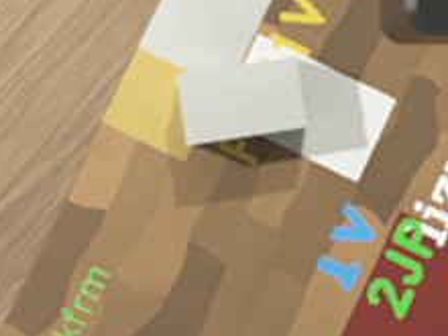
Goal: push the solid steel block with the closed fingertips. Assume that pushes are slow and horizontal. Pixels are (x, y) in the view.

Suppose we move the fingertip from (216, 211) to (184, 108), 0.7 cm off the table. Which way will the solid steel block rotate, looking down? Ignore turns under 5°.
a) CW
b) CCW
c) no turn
a
